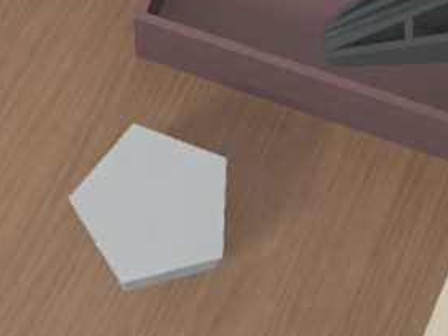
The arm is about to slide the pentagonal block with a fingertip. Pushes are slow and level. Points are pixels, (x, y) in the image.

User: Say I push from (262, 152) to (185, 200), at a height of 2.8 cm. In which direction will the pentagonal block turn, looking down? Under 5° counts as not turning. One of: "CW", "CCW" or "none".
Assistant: none
